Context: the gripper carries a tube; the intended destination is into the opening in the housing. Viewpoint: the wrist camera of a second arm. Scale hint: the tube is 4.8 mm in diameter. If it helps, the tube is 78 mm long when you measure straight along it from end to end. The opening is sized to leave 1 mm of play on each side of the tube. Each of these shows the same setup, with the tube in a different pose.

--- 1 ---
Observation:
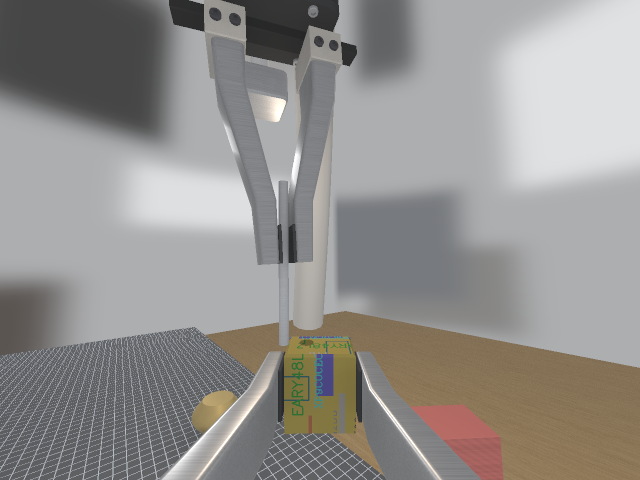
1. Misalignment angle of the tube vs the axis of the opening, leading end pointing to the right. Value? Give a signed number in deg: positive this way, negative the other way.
0
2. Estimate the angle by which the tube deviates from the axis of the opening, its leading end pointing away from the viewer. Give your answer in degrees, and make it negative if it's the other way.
-6
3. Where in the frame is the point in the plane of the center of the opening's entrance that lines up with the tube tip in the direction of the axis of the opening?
(284, 345)

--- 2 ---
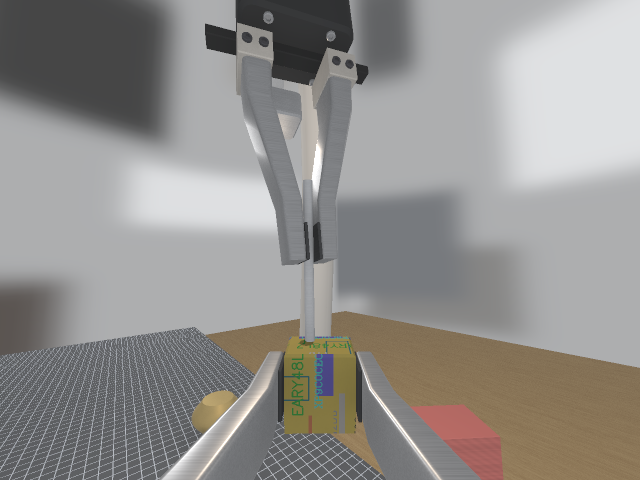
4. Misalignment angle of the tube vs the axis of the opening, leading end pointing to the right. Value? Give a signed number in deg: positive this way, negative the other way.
1
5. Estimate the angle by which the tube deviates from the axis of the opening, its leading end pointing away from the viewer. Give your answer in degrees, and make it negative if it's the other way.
-3
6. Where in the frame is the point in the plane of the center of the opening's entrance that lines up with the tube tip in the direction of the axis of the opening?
(310, 342)

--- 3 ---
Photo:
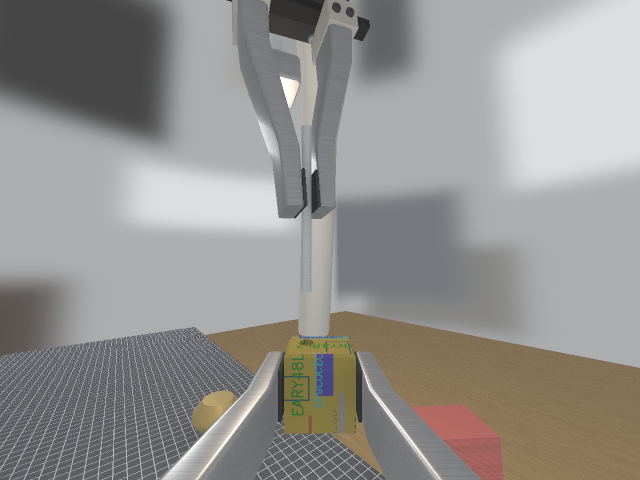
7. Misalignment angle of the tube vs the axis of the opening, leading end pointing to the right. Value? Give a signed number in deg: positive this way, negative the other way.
0
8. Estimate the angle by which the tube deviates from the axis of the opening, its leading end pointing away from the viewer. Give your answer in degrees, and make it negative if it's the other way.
0
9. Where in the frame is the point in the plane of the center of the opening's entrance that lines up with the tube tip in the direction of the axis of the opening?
(306, 342)

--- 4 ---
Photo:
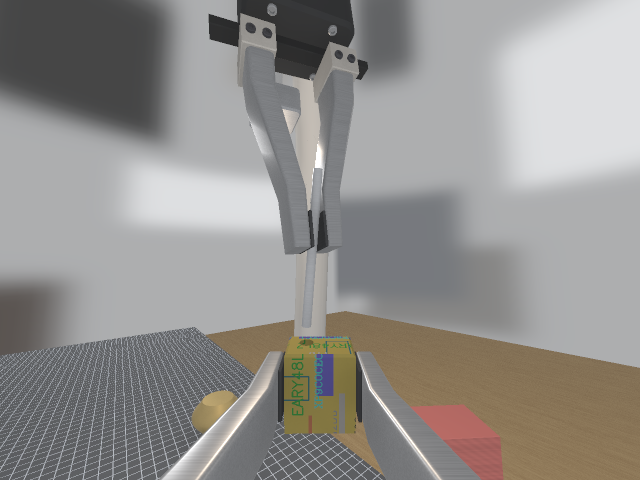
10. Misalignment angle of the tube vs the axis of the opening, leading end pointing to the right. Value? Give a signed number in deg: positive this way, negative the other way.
-4
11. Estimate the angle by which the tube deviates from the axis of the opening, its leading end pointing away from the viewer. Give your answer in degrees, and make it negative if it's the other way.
0
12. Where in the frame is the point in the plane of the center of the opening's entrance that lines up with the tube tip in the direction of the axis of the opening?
(306, 338)

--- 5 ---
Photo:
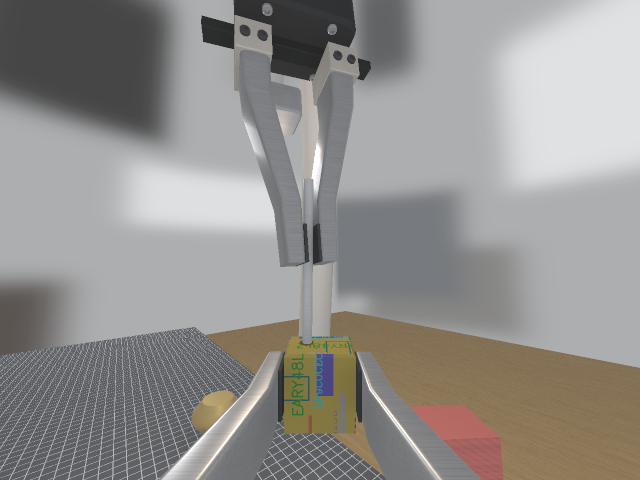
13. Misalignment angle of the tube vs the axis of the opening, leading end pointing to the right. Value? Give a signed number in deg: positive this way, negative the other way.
-1
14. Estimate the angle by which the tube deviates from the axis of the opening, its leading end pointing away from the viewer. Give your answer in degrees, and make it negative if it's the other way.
0
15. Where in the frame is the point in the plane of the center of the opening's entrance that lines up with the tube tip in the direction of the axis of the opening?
(307, 342)
